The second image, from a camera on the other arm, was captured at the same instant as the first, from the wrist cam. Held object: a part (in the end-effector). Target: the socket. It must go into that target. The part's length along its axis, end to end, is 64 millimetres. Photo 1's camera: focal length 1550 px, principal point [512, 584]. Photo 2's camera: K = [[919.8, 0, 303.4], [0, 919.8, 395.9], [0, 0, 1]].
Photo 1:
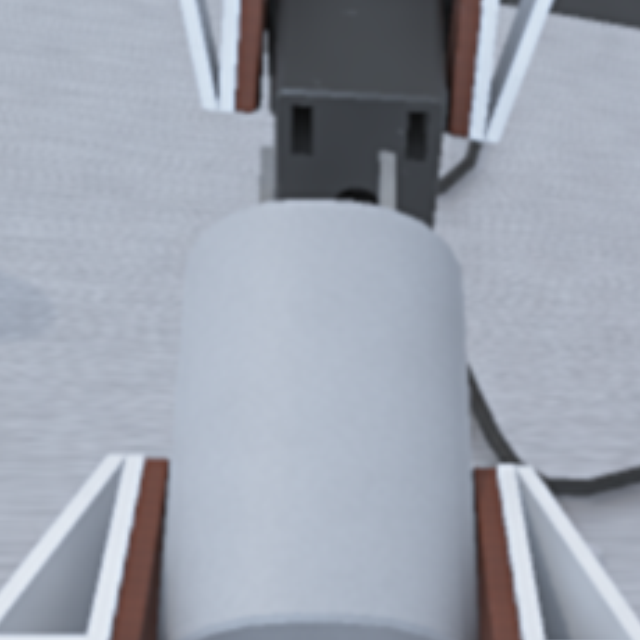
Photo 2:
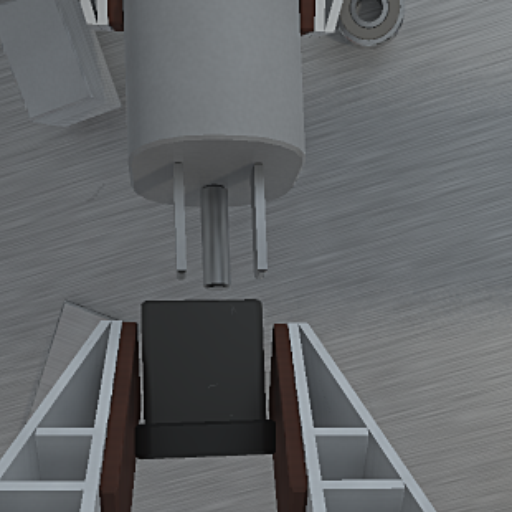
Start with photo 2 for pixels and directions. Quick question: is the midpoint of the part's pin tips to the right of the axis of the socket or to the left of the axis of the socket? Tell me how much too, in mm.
3.4 mm right
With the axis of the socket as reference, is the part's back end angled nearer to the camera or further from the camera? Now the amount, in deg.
0°
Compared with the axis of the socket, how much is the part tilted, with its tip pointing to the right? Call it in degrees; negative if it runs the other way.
0
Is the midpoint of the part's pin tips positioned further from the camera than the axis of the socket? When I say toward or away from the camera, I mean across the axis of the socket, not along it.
Yes
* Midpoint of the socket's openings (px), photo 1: [358, 167]
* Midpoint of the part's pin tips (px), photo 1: [327, 202]
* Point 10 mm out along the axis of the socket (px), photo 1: [358, 233]
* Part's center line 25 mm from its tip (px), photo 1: [324, 379]
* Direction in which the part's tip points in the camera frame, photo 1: [-0.05, -0.86, 0.51]
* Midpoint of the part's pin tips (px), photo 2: [219, 282]
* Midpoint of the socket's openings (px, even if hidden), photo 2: [199, 310]
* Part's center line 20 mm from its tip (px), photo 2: [215, 163]
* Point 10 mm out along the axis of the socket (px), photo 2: [197, 250]
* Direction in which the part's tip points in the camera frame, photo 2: [0.04, 1.00, -0.06]
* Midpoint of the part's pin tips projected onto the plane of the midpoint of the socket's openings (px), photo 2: [220, 310]
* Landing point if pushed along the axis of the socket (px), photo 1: [327, 171]
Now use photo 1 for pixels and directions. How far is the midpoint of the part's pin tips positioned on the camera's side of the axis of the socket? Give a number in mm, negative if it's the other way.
-0.7
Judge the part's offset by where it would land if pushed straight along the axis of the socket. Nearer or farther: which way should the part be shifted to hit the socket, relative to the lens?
Nearer
